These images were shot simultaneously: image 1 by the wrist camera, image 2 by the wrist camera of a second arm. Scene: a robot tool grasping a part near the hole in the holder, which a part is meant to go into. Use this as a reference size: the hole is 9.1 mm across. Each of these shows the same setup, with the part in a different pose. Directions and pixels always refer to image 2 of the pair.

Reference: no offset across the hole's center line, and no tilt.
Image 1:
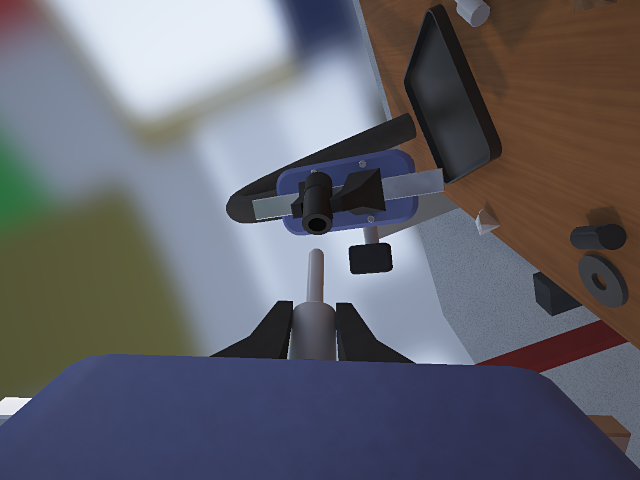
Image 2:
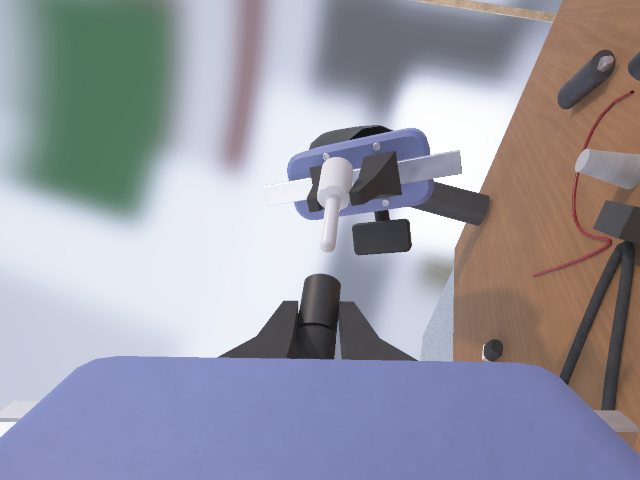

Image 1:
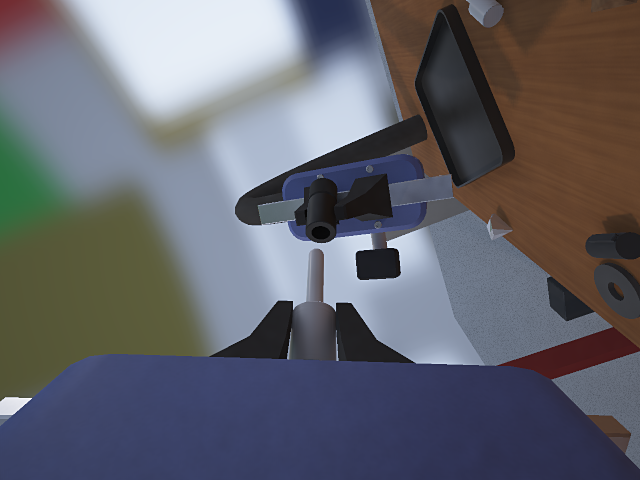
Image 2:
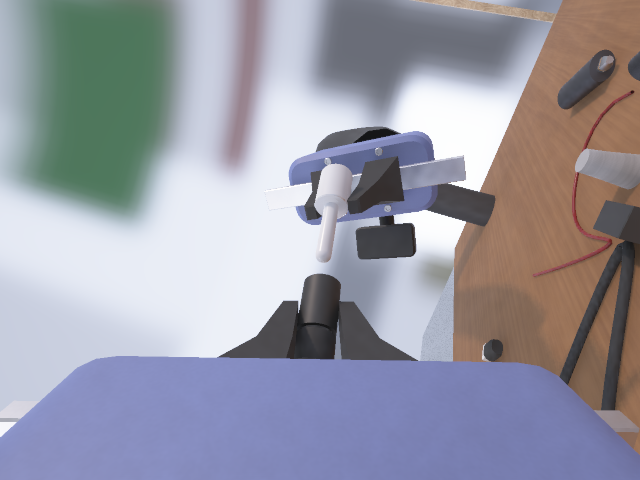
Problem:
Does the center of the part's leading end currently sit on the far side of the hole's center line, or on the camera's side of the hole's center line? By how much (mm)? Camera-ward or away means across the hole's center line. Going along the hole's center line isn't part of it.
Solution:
Far side, 1 mm
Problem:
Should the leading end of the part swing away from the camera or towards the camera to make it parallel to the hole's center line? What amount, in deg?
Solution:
Towards, 1°
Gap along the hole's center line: 12 mm

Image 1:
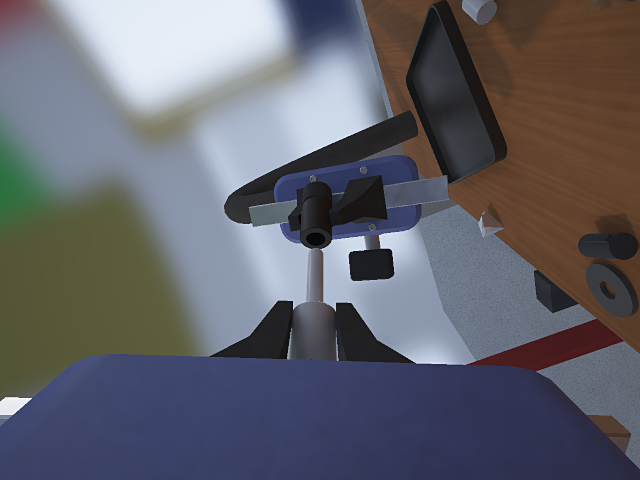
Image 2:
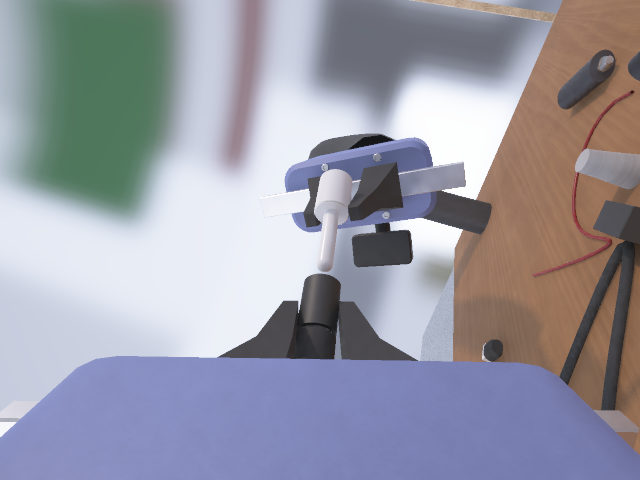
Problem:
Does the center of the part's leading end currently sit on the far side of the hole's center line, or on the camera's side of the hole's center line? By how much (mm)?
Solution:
Camera's side, 1 mm
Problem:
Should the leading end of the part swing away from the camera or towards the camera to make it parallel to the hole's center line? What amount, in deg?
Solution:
0°
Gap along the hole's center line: 6 mm
